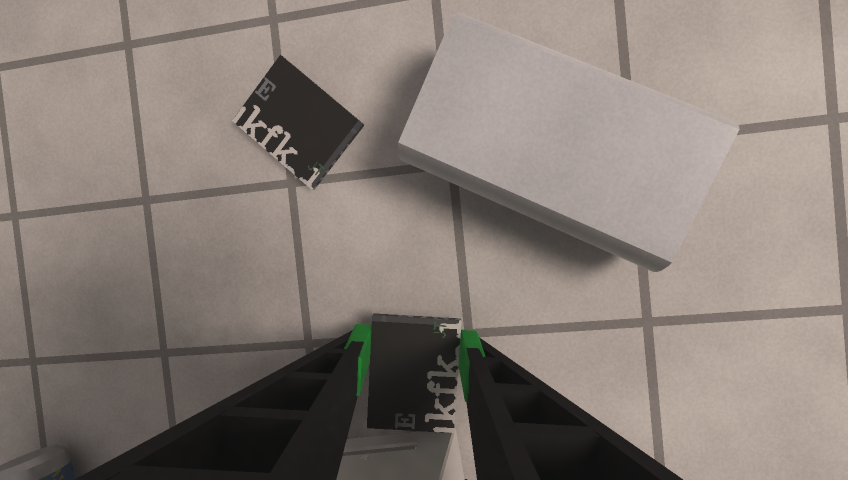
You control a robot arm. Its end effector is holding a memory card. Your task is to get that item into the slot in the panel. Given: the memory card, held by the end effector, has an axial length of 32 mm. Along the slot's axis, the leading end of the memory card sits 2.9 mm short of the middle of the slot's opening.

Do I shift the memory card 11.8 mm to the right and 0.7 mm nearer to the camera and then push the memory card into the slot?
Not yet. That move goes the wrong way. Swing the memory card's tail end 12° to the left and 7° further from the camera, pivoting on its leading end. Twist it 9° clockwise, as seen from its tail end. Shift the memory card 11.8 mm to the left and 0.7 mm nearer to the camera. Then slide it straight in.
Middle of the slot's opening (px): (370, 449)
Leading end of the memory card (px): (410, 429)
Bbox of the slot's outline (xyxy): [324, 442, 415, 456]
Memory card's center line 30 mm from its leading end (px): (416, 323)
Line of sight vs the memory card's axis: 64°
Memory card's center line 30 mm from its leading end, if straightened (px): (391, 322)
